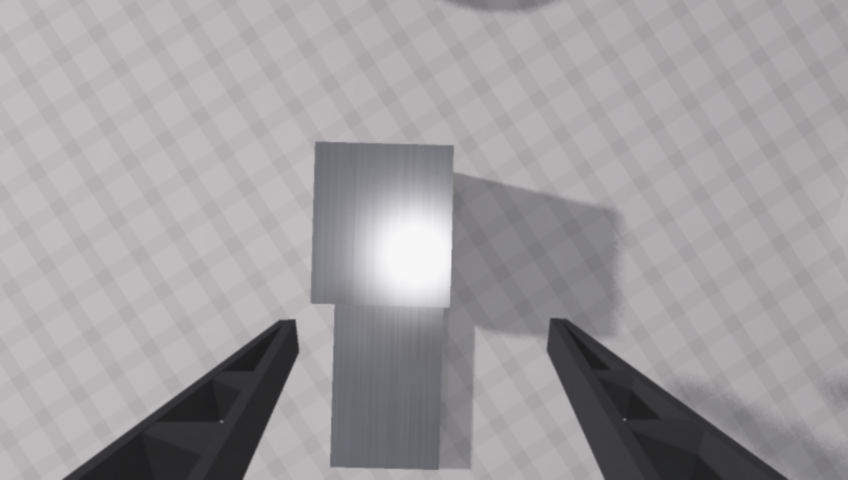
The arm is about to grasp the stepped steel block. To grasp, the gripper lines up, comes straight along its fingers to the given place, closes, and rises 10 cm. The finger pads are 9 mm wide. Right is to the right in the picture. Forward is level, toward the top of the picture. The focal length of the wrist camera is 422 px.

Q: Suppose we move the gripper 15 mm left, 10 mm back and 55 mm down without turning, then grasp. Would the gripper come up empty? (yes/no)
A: yes

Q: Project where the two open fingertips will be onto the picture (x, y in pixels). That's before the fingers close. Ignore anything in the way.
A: (300, 329) and (463, 329)

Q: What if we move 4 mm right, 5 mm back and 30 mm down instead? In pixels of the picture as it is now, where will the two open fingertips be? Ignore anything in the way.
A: (339, 331) and (531, 330)

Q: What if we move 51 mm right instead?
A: (511, 335) and (760, 334)

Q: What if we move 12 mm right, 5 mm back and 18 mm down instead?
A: (357, 339) and (570, 338)

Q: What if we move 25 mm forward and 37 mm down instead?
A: (331, 233) and (514, 233)
